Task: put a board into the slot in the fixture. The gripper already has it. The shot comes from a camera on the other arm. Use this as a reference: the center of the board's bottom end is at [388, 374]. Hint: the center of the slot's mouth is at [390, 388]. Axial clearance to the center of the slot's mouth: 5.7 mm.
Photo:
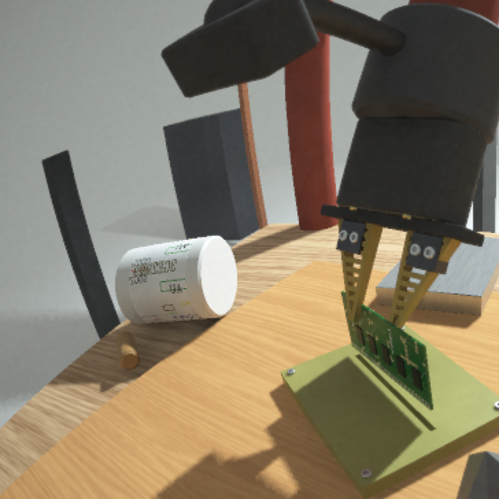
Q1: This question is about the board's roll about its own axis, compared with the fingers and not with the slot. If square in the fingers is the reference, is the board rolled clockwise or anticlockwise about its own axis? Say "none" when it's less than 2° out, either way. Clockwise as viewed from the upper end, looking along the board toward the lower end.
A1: Clockwise
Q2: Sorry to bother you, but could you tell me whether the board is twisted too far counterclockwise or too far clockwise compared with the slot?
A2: Counterclockwise
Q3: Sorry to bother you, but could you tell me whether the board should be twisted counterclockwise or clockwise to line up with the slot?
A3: Clockwise
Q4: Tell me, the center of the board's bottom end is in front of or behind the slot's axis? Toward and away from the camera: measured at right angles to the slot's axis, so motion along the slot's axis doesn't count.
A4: Behind
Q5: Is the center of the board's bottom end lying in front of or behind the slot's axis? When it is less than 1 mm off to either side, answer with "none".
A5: Behind
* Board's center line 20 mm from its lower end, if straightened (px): [384, 343]
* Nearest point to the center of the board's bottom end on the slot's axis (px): [389, 380]
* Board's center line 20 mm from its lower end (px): [382, 343]
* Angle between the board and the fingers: 29°
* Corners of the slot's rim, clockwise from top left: [355, 356], [359, 354], [436, 428], [430, 431]
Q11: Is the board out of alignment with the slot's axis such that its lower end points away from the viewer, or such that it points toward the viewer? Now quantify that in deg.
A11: 1° toward
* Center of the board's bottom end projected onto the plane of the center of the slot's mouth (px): [389, 382]
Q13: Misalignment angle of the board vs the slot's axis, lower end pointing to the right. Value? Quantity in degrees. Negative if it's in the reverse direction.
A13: 2
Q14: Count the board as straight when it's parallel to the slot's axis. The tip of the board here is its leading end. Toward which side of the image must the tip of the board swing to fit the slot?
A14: Left
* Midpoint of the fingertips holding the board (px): [372, 327]
